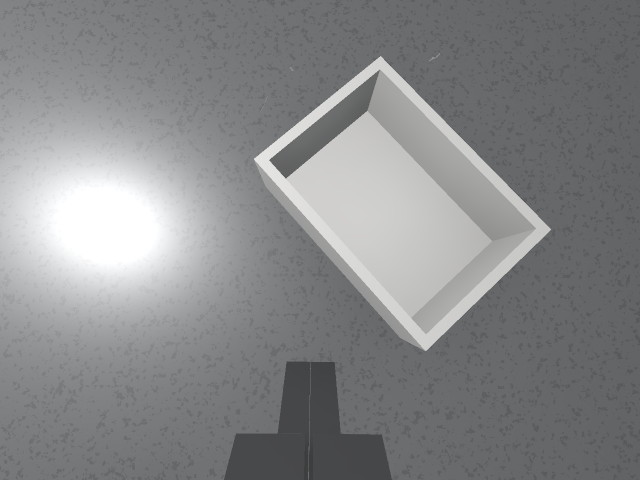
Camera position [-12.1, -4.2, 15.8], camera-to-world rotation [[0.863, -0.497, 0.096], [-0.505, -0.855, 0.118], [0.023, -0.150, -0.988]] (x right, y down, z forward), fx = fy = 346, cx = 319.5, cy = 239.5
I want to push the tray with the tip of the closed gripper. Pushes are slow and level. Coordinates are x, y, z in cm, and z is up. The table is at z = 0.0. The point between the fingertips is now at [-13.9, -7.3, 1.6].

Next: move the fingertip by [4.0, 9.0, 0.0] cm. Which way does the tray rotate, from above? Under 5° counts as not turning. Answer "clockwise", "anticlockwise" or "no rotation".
clockwise
